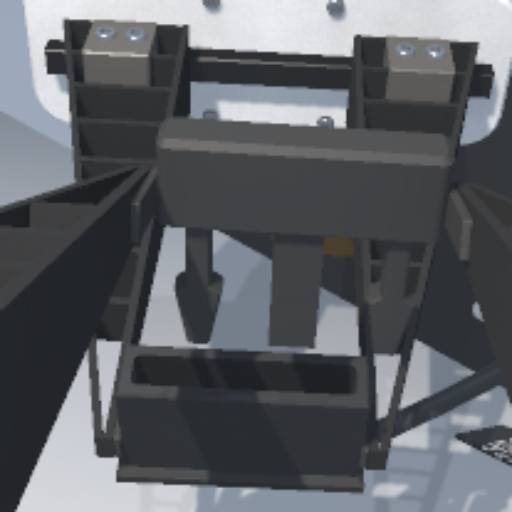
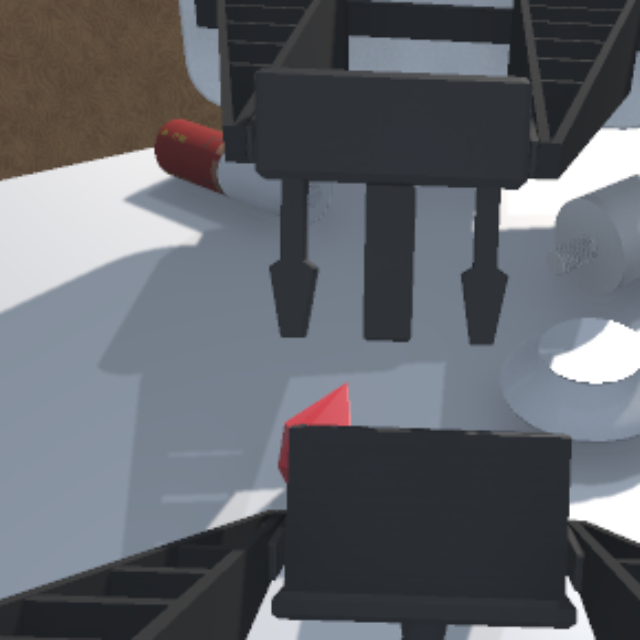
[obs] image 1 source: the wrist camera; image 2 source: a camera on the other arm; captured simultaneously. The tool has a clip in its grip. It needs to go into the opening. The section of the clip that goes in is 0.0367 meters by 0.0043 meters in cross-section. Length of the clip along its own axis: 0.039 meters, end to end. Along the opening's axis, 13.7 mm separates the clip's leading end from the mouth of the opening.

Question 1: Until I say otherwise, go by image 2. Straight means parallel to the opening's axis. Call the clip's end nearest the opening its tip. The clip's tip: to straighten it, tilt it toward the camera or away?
Toward, by 10°.

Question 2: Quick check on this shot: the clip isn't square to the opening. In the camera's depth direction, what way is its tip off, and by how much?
Away from the camera, 10°

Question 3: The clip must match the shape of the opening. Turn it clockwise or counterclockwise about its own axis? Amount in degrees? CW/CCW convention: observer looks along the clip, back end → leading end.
counterclockwise, 1°

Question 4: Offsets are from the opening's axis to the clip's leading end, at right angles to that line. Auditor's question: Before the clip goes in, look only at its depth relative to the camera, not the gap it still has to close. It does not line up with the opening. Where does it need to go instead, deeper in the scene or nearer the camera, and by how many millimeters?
Nearer the camera, 1.7 mm

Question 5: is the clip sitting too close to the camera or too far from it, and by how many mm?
too far from the camera, 1.7 mm
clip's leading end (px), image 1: (291, 339)
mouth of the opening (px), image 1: (244, 374)
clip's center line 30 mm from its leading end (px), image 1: (302, 189)
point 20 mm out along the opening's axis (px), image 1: (246, 305)
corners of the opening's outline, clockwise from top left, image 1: (134, 354), (356, 365), (357, 395), (129, 384)
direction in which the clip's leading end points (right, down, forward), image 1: [-0.06, 0.85, 0.53]
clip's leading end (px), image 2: (387, 340)
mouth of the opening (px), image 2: (430, 429)
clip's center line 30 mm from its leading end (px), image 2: (392, 140)
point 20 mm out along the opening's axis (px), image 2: (435, 300)
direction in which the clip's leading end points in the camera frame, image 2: [-0.04, 0.98, 0.19]
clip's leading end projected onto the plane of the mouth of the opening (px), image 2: (384, 427)
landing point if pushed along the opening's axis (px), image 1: (287, 384)

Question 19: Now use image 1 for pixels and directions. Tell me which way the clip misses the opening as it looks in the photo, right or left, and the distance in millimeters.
Right, 7.3 millimeters

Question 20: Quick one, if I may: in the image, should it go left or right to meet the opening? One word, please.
left
